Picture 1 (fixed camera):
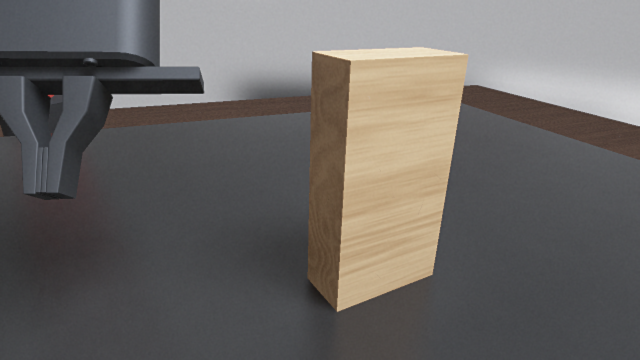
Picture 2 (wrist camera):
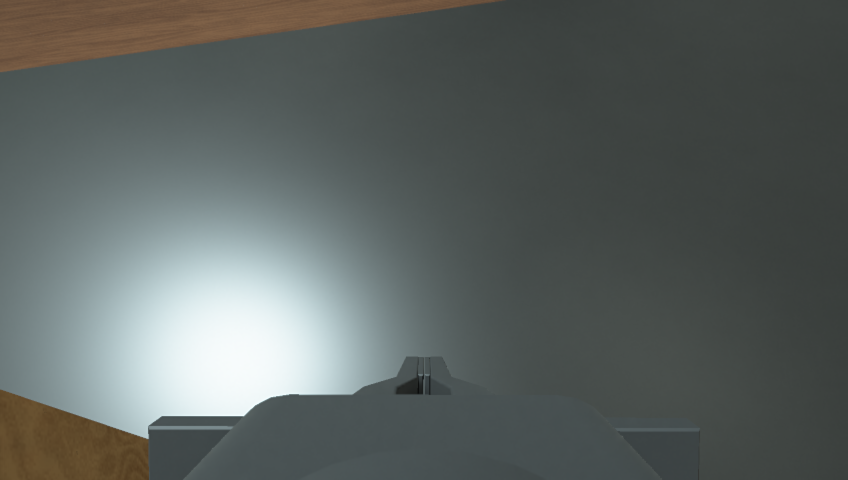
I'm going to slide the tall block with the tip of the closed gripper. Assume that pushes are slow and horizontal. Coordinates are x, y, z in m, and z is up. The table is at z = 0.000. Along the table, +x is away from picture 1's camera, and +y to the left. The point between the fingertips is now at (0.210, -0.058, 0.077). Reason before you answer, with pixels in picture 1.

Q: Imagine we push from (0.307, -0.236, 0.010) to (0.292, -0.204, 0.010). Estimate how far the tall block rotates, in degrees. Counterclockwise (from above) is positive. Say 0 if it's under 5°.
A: Center of mass: (380, 177)
Path: (426, 230) to (382, 241)
Looking along the push, its line passes 0.018 m right of the center of mass.
Pushing on the right turns it counterclockwise.
Answer: 12
